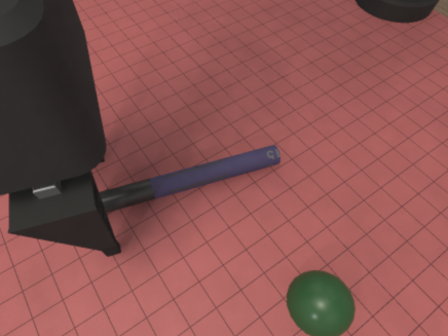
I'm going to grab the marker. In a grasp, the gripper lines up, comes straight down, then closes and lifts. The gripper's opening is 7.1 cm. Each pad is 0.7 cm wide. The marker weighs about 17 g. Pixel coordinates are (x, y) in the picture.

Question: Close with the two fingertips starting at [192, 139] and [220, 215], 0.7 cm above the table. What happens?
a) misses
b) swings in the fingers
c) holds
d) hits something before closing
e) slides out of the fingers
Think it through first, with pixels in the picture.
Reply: Way in: clear.
The fingers overlap it by 0.9 cm from their tips.
Width at the pads: 1.5 cm
Once gripped, the pads press on it head-on.
Weight: about 17 g
Center of mass: [191, 178], 1.1 cm horizontally from the middle of where it's gripped
The pads can hold that.
Answer: c
